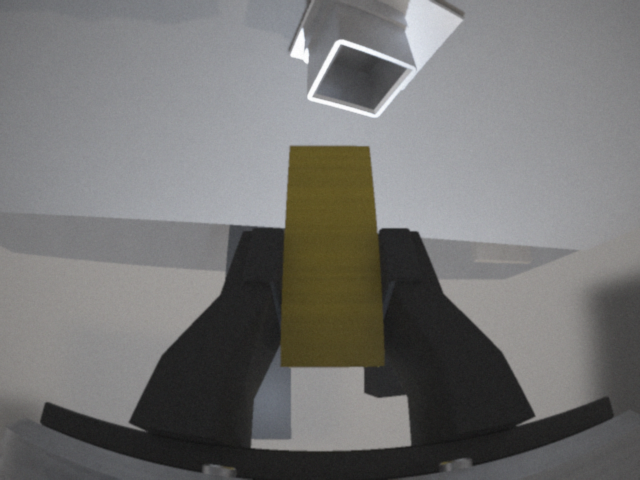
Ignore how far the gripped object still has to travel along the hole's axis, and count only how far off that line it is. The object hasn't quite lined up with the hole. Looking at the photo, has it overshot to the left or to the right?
It has overshot to the left.
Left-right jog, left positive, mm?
-12 mm
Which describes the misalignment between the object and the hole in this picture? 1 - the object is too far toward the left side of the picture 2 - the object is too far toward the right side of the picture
1
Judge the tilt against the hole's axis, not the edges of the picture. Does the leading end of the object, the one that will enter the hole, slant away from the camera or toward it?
away
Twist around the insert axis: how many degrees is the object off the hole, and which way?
21°, counterclockwise
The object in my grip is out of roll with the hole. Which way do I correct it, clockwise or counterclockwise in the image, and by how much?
Clockwise, by 21°.
